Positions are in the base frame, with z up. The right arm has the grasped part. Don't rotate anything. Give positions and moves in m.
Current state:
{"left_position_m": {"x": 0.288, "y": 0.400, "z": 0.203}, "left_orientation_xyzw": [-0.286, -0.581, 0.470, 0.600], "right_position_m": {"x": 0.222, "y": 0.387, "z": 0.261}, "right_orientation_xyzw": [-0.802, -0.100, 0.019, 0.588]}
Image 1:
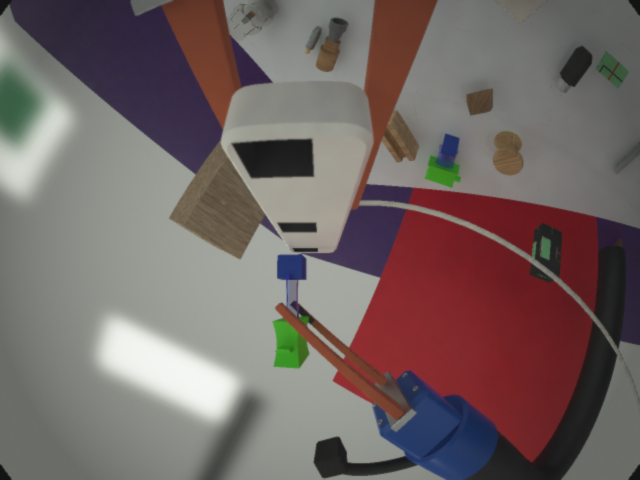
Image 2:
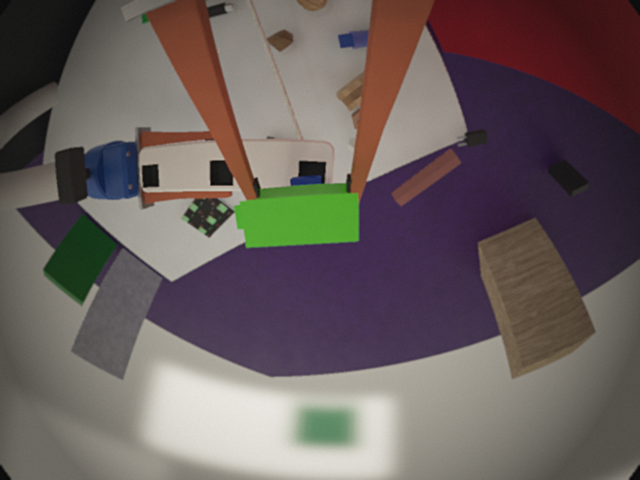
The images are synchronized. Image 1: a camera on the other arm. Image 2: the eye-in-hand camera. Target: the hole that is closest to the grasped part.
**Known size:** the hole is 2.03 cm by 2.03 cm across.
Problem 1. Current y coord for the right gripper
0.387
